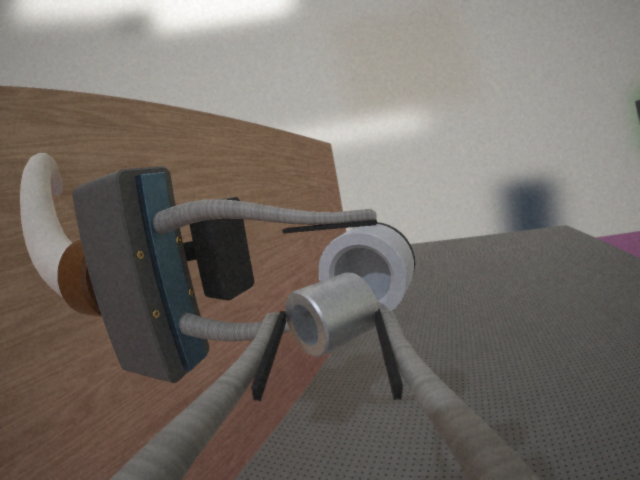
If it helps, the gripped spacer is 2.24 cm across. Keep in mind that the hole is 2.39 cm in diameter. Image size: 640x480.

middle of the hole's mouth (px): (360, 278)
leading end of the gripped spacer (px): (354, 302)
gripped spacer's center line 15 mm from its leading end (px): (321, 317)
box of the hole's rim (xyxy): [332, 248, 390, 305]
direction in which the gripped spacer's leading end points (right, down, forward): [0.77, -0.20, 0.60]
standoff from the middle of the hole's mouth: 16 mm
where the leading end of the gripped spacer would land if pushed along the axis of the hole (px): (367, 287)
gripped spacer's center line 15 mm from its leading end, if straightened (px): (339, 321)
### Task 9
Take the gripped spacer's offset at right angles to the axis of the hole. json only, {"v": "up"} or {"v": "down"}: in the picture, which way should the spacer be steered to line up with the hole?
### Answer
{"v": "up"}
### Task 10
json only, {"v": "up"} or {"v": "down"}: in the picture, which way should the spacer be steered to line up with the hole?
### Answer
{"v": "up"}
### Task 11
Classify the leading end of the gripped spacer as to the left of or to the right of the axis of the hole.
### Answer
right
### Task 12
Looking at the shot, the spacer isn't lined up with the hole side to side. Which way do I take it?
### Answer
Left
